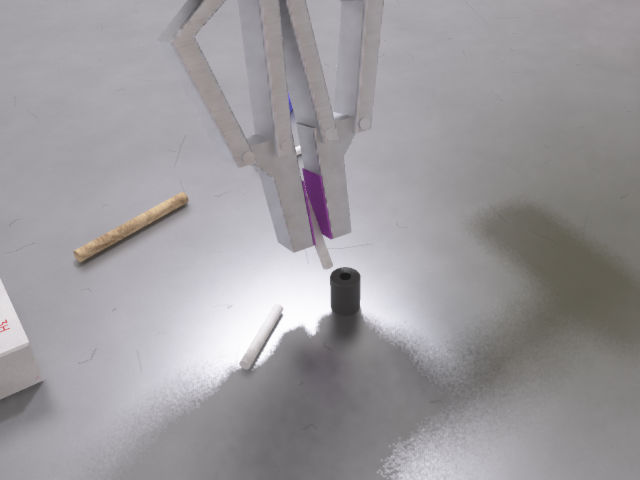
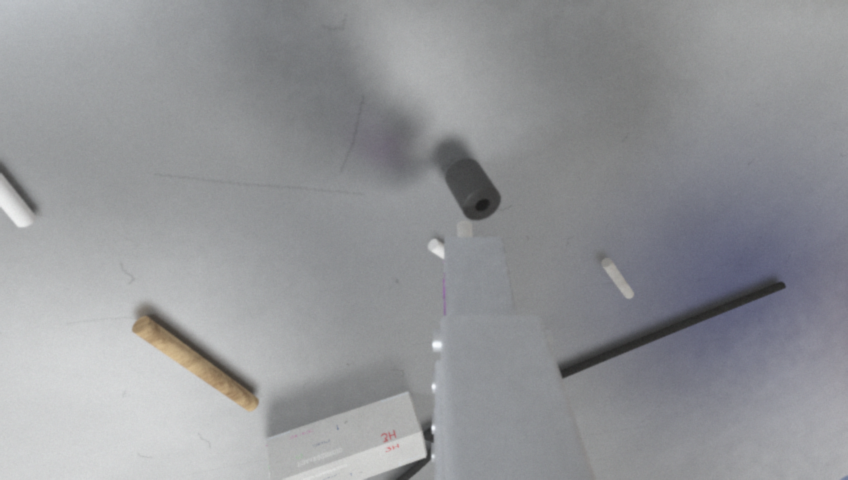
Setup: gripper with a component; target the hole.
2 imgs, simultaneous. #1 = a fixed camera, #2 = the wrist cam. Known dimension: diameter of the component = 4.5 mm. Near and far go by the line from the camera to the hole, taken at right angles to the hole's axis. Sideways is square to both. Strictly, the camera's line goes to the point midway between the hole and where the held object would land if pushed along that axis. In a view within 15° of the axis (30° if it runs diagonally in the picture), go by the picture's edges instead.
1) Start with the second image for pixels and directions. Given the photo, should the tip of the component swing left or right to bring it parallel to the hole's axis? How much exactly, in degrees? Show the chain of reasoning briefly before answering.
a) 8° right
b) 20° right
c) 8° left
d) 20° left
Tip at [464, 225]
10 mm back along its center line: [466, 251]
If it were straight, that would be at [476, 246]
The difference has a component of 11.7 px left
At about 3.44 px/mm, that's 11.7 / 3.44 = 3.4 mm
Its tail end leans asin(3.4 / 10) = 20° that way, so its tip points right
Answer: d

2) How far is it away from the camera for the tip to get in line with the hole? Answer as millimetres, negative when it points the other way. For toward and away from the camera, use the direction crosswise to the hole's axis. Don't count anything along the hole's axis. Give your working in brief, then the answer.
The second image: tip at [464, 225], hole at [482, 205]
The first image: tip at [328, 266], hole at [345, 276]
Let g be the gap along the axis, d the offset away from the second image's camera, and s the offset to the right in the second image
s ≈ -7.8 mm
In the second image it looks 2.3 mm out along the axis: 0.71 g + 0.71 d + 0.02 s = 2.3
In the first image it looks 4.0 mm out along the axis: 0.76 g - 0.55 d - 0.36 s = 4.0
Solving: g = 2.4 mm, d = 1.1 mm
Answer: -1.1

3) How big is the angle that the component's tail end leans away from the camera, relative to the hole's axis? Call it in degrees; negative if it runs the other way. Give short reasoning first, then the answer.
Tip at [464, 225]
10 mm back along its center line: [466, 251]
If it were straight, that would be at [476, 246]
The difference has a component of 0.5 px away from the camera
At about 2.27 px/mm, that's 0.5 / 2.27 = 0.2 mm
Its tail end leans asin(0.2 / 10) = 1° that way, so its tip points toward the camera
Answer: 1

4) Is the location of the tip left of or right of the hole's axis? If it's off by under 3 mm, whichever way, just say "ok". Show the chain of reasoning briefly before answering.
Tip at [464, 225], hole at [482, 205]
Gap along the axis ≈ 2.4 mm
Pushed straight in, it lands at [461, 220]
Its miss has a component of 25.8 px left
Scale that way ≈ 3.28 px/mm
Offset = 25.8 / 3.28 = 7.9 mm
Answer: Left
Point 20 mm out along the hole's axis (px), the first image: [345, 238]
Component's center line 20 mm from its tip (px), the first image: [312, 225]
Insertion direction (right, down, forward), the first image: [0.02, 0.79, 0.61]
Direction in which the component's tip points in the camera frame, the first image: [0.31, 0.85, 0.43]
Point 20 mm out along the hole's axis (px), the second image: [509, 248]
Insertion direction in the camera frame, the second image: [-0.30, -0.64, 0.70]
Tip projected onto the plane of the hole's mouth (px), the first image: [328, 270]
